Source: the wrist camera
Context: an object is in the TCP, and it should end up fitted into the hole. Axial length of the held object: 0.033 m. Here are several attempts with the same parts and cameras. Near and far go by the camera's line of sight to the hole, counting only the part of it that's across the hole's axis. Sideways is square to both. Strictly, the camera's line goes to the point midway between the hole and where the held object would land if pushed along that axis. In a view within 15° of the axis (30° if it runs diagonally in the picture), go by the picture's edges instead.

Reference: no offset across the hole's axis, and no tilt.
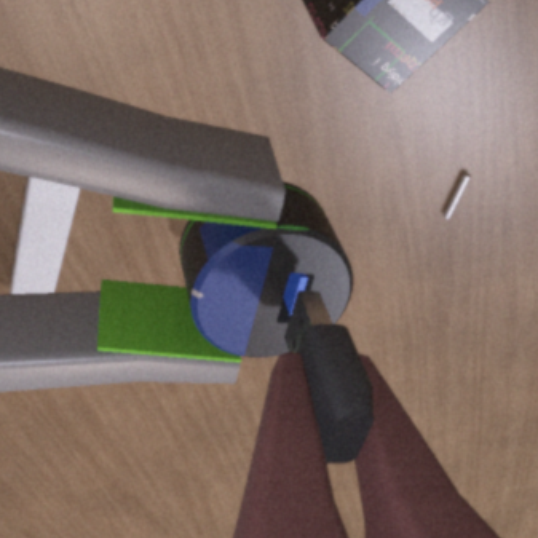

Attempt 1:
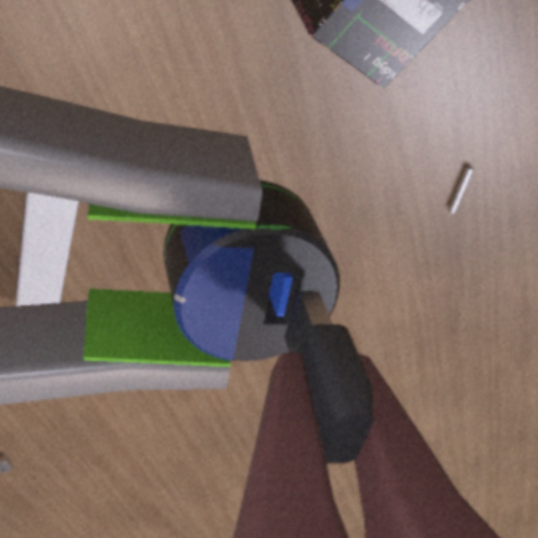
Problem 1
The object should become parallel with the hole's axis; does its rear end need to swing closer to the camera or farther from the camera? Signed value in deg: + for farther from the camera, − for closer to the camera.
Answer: -1
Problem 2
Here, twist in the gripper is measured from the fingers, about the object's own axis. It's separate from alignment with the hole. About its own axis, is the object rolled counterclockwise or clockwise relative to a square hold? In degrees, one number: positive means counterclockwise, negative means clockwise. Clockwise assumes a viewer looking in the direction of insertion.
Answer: 0
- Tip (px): (301, 314)
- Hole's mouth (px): (281, 299)
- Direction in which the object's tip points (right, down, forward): [-0.09, -0.66, 0.75]

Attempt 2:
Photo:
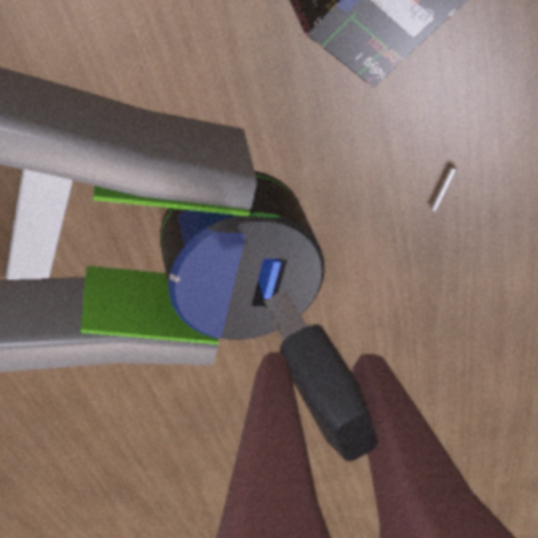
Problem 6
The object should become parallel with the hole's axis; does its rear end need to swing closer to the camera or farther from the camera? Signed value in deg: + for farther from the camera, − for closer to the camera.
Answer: -5
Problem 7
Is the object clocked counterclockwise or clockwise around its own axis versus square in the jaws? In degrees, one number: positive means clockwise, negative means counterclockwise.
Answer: -31
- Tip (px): (281, 313)
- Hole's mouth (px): (269, 283)
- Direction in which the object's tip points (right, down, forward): [-0.27, -0.66, 0.70]

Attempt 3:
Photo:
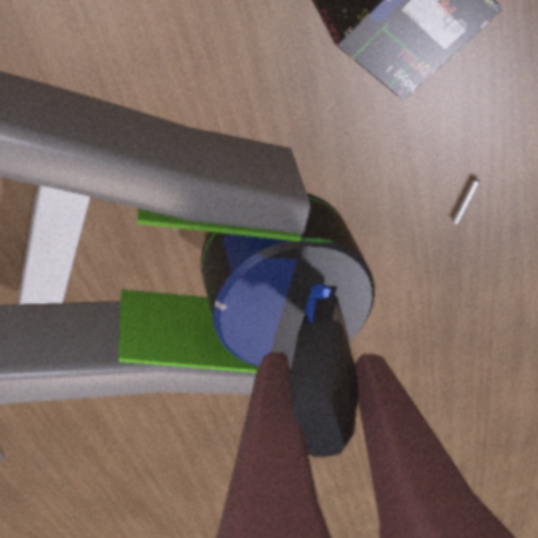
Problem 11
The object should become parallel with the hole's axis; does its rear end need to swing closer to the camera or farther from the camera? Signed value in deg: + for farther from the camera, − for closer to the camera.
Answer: 15
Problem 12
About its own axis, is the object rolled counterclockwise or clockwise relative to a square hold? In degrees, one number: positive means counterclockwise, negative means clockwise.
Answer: 29
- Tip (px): (333, 322)
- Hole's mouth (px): (317, 310)
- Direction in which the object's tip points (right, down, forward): [0.28, -0.55, 0.79]

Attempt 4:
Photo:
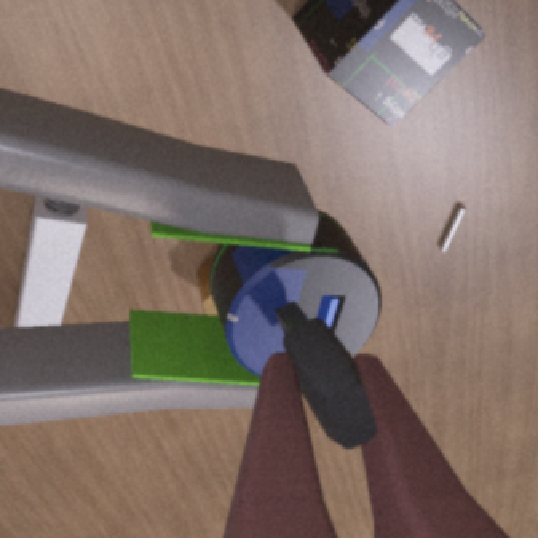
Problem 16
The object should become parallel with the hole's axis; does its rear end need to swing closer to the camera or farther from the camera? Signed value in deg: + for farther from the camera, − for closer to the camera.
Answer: 9
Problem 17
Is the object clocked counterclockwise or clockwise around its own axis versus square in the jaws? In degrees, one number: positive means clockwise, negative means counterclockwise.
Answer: -29
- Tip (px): (293, 329)
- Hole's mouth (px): (326, 321)
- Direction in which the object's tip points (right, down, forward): [-0.12, -0.45, 0.89]

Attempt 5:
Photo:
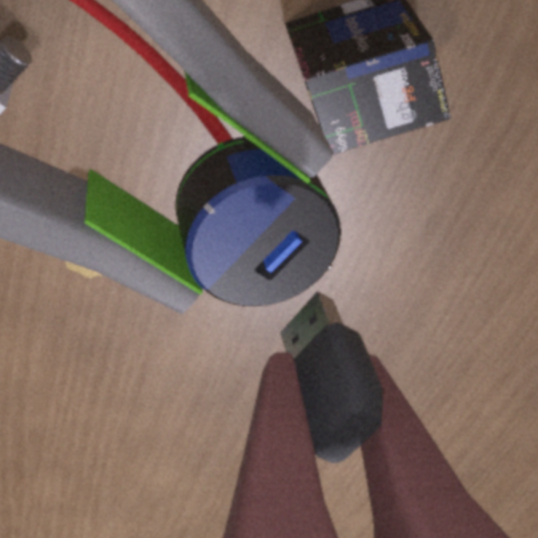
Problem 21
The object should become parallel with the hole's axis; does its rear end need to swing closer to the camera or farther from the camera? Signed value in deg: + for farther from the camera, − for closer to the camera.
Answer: 2
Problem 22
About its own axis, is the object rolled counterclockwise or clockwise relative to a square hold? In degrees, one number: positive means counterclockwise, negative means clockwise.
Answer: -25
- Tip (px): (306, 315)
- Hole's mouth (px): (281, 255)
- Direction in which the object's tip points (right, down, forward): [-0.06, -0.64, 0.77]

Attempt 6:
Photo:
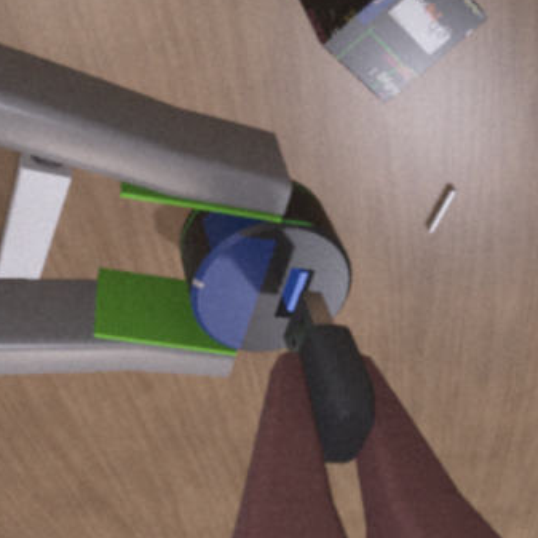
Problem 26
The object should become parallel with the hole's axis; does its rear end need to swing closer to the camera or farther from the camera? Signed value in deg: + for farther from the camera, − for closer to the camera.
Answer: 0
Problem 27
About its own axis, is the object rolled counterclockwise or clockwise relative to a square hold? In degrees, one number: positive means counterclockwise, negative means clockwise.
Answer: -4
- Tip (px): (301, 314)
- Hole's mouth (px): (294, 294)
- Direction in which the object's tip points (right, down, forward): [-0.09, -0.66, 0.75]
